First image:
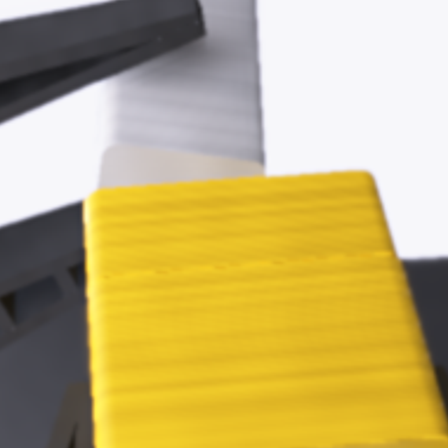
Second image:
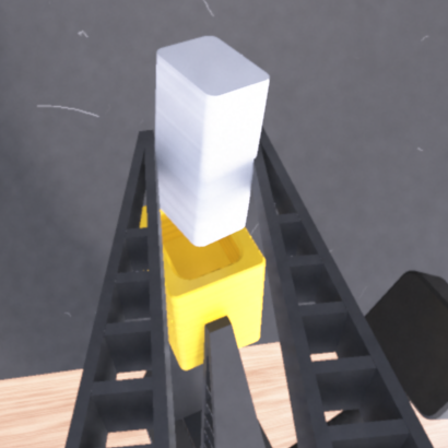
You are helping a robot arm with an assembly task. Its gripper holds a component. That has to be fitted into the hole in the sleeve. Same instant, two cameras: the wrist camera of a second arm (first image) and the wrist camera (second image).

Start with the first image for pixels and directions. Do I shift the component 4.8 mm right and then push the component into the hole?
No. Tilt the component's rear end 5° left and 9° to the far side, pivoting on its tip. Turn it 11° clockwise, as seen from its rear end. Then make that move, and push it straight in.
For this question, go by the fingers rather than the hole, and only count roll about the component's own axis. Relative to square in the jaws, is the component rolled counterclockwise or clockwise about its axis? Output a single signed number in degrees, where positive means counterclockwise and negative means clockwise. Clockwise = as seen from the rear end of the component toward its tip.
30
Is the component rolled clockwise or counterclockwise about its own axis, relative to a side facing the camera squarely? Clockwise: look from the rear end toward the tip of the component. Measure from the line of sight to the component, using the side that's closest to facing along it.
Counterclockwise
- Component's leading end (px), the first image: (178, 198)
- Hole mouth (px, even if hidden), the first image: (233, 274)
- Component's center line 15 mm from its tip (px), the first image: (177, 107)
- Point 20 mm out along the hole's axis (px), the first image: (215, 165)
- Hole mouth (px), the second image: (195, 235)
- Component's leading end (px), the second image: (198, 211)
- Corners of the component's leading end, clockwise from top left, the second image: (150, 197), (199, 177), (248, 225), (197, 248)
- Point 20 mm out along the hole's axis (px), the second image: (191, 180)
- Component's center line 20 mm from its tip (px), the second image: (205, 136)
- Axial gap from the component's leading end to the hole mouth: 15.0 mm
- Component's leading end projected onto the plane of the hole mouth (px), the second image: (201, 250)
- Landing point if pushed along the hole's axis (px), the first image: (188, 282)
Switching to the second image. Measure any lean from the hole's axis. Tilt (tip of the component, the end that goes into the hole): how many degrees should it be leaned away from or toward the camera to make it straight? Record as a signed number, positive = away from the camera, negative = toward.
7°
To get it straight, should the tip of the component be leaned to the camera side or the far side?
Lean it 7° to the far side.
